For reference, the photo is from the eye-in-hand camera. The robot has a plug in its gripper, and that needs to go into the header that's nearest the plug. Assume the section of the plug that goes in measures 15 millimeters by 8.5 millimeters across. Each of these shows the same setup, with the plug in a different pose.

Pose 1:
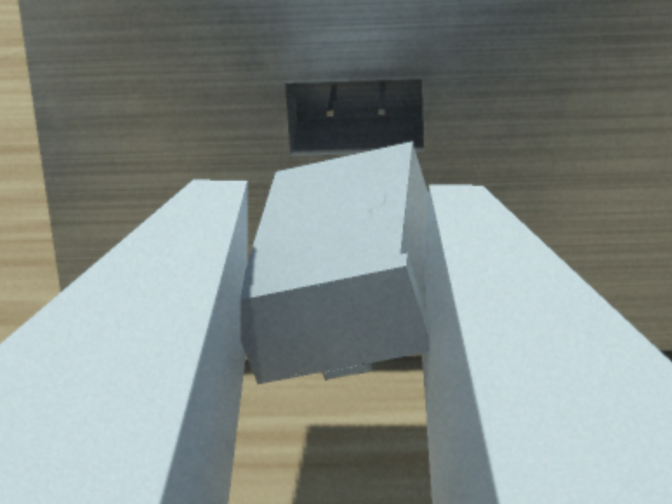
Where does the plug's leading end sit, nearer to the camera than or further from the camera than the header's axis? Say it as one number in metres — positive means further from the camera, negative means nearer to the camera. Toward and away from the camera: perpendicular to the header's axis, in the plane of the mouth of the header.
0.002

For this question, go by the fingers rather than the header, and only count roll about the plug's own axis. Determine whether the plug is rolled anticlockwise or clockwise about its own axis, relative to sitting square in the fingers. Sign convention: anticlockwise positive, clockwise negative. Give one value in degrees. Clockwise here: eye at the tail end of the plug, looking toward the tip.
18

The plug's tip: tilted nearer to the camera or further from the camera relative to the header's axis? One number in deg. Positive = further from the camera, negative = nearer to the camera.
-2
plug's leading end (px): (355, 190)
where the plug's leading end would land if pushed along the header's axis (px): (360, 135)
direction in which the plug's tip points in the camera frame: [0.08, -0.36, 0.93]

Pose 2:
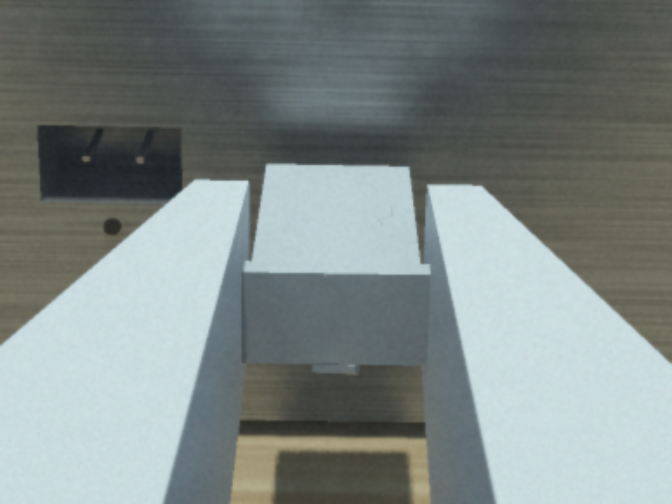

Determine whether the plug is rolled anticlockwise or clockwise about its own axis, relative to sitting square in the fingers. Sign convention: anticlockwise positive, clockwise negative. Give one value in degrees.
0

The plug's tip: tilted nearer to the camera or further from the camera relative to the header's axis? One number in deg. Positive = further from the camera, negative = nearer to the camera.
0
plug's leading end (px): (337, 201)
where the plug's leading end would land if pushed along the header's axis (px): (337, 175)
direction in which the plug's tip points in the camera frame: [-0.02, -0.28, 0.96]

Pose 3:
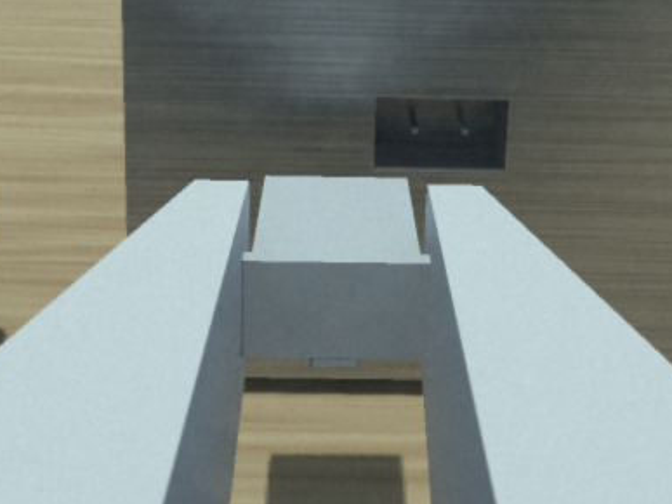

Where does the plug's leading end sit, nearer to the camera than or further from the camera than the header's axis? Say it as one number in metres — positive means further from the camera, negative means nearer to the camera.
0.002

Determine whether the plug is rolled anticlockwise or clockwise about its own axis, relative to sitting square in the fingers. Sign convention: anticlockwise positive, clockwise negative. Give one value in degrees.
0

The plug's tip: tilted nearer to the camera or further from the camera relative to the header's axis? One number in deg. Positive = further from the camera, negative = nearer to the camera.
4
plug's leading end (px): (335, 214)
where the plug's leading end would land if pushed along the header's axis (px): (336, 158)
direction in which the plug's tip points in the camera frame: [-0.03, -0.19, 0.98]

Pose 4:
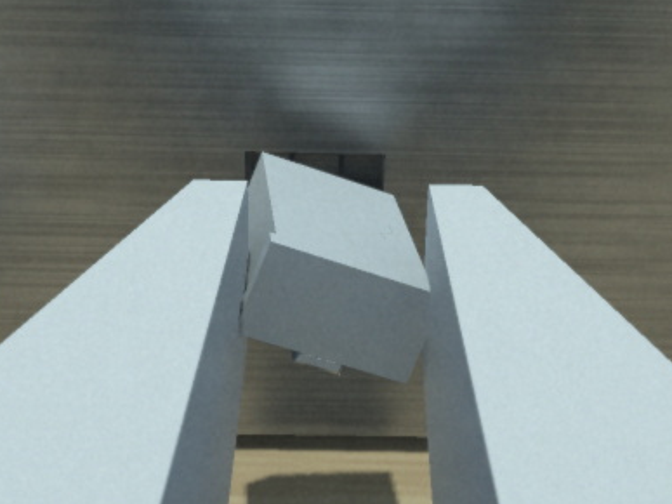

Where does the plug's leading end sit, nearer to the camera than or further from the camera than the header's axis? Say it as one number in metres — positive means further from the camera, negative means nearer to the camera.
-0.002

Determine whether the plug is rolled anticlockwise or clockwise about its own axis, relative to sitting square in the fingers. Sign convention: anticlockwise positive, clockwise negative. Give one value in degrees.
-20

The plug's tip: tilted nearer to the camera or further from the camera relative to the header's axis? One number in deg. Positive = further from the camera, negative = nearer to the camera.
4
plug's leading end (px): (313, 208)
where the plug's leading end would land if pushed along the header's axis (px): (315, 174)
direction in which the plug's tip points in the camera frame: [-0.15, -0.23, 0.96]
